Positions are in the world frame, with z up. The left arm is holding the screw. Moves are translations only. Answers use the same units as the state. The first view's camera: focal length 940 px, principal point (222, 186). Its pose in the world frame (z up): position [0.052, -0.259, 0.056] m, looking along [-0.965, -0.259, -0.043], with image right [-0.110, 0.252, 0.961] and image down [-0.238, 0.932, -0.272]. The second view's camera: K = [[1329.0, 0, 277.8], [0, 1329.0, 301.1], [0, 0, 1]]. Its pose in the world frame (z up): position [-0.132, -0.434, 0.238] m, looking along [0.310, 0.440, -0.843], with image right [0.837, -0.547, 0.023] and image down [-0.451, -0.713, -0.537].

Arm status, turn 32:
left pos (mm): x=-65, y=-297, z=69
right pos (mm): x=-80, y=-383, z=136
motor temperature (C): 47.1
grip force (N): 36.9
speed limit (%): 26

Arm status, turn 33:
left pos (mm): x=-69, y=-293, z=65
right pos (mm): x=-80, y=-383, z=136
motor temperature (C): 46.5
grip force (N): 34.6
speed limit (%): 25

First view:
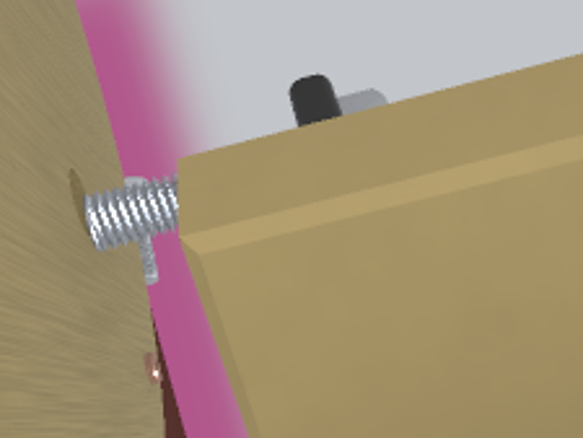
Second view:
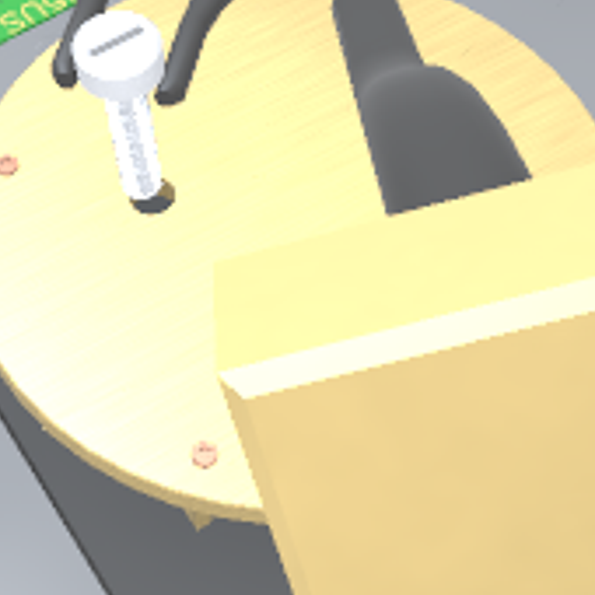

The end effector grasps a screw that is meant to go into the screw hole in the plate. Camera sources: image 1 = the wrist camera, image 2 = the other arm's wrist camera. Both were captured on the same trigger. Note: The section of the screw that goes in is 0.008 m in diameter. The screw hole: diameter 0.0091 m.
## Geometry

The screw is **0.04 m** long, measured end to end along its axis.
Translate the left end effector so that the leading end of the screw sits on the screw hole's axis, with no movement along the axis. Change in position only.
x=0, y=-3, z=0
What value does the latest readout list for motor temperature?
46.5 C
